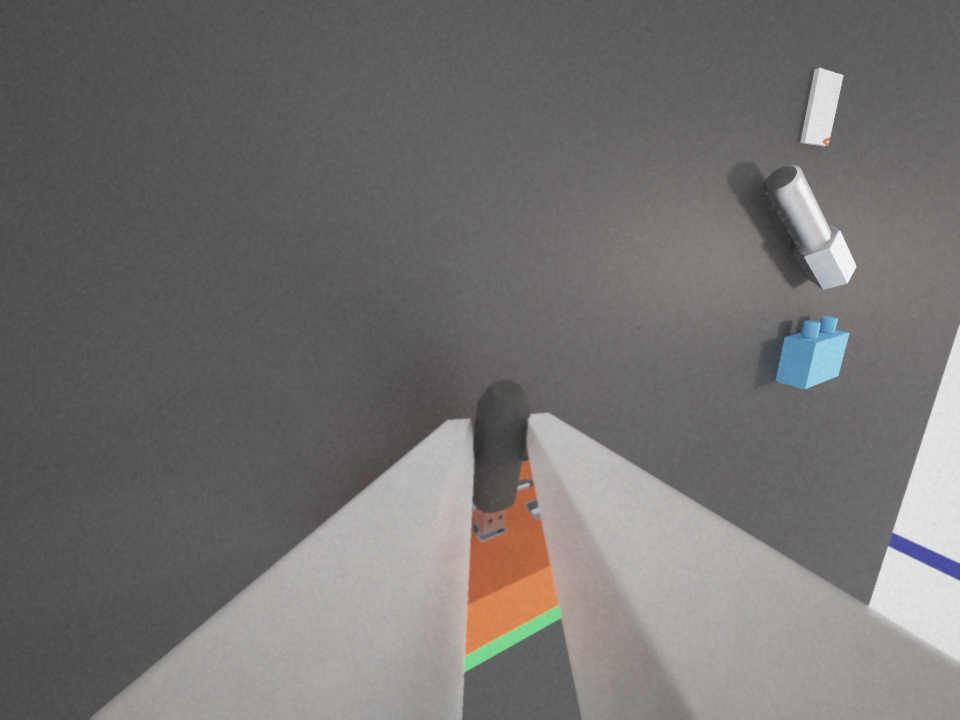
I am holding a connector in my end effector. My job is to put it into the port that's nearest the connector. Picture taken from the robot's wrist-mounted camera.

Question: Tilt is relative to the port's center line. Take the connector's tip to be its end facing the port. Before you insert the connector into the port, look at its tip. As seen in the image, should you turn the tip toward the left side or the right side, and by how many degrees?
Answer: The right side, 5 degrees

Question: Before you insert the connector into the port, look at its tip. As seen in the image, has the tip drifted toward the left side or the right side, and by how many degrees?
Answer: The left side, 5 degrees

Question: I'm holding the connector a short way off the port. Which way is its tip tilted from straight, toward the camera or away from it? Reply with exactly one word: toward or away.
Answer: away

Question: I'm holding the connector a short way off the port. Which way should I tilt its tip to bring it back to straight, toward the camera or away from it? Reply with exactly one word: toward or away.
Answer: toward
